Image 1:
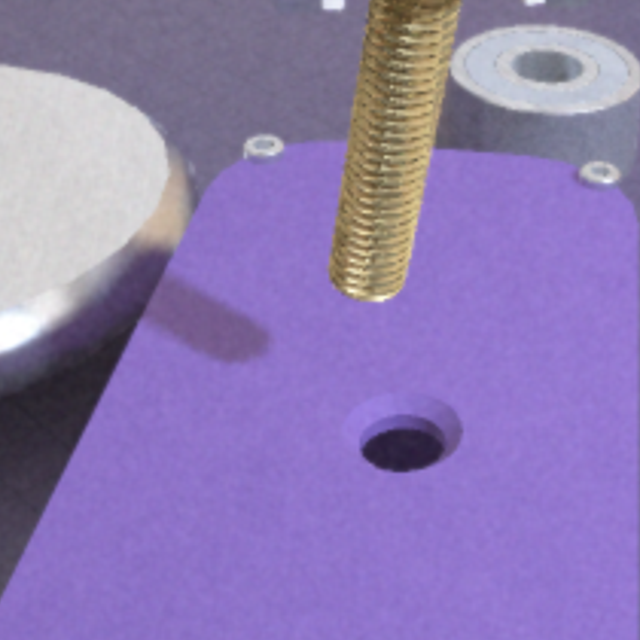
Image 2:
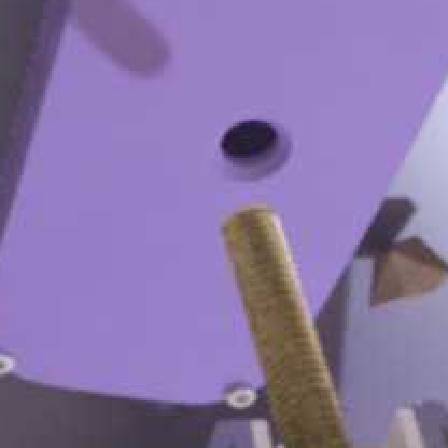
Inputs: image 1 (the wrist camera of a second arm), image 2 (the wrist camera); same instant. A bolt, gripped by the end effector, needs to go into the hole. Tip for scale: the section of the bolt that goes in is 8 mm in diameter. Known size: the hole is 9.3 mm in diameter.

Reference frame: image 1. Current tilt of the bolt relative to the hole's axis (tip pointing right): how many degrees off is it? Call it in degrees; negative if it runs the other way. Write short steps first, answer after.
Tip at [366, 277]
30 mm back along its center line: [410, 29]
If it were straight, that would be at [362, 3]
The difference has a component of 47.6 px right
At about 11.38 px/mm, that's 47.6 / 11.38 = 4.2 mm
Its tail end leans asin(4.2 / 30) = 8° that way, so its tip points left
So: -8
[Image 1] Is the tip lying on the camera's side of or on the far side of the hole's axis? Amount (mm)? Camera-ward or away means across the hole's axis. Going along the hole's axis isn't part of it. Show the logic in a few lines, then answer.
Image 1: tip at [366, 277], hole at [402, 430]
Image 2: tip at [247, 221], hole at [251, 150]
Let g be the gap along the axis, d the offset away from image 1's camera, and s the offset to the right in image 1
s ≈ -3.6 mm
In image 1 it looks 15.4 mm out along the axis: 0.75 g + 0.66 d + 0.01 s = 15.4
In image 2 it looks 9.4 mm out along the axis: 0.65 g - 0.71 d + 0.27 s = 9.4
Solving: g = 18.5 mm, d = 2.3 mm
So: Far side, 2.3 mm
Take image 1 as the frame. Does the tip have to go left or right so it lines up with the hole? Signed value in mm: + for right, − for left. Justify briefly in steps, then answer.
Tip at [366, 277], hole at [402, 430]
Gap along the axis ≈ 18.5 mm
Pushed straight in, it lands at [368, 417]
Its miss has a component of 34.2 px left
Scale that way ≈ 9.39 px/mm
Offset = 34.2 / 9.39 = 3.6 mm
So: 3.6
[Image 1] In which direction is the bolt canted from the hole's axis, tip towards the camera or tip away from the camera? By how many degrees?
Away, 8°
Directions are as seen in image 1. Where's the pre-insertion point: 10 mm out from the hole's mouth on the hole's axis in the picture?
[402, 357]
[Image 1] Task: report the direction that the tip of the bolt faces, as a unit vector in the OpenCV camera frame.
[-0.23, 0.75, 0.62]
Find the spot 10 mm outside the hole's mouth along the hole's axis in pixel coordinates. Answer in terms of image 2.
[261, 193]
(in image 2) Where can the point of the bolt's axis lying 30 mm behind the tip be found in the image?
[306, 413]
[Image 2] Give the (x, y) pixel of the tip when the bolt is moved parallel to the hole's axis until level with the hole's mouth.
[230, 137]
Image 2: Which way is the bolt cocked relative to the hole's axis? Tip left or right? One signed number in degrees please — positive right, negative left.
-5
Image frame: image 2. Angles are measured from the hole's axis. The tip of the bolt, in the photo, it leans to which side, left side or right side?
left
